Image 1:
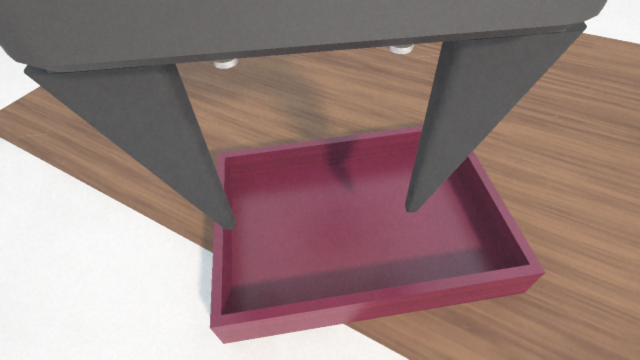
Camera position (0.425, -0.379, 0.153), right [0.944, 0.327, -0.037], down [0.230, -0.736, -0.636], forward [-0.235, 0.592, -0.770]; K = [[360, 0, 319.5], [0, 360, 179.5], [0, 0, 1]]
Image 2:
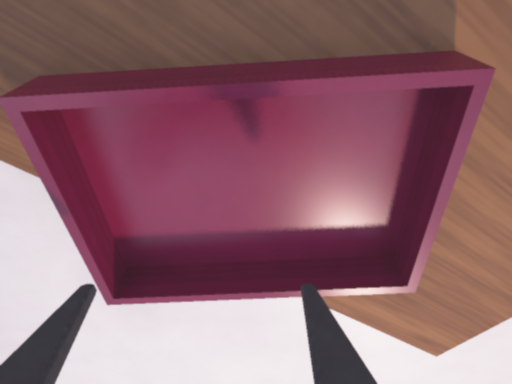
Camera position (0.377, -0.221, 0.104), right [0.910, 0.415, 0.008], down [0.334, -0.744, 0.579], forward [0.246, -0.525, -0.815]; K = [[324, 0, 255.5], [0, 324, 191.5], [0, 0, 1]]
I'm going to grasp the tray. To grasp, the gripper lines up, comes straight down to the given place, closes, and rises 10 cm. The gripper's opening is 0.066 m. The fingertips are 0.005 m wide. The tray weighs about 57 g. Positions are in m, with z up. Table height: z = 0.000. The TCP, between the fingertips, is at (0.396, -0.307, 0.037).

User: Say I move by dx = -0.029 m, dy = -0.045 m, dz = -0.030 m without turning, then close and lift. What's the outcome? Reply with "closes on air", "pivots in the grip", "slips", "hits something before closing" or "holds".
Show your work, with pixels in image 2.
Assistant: Open fingertips: (40, 274) and (188, 274)
Their height above the table: 0.006 m
Way in: a finger hits the tray at (190, 301).
Answer: hits something before closing
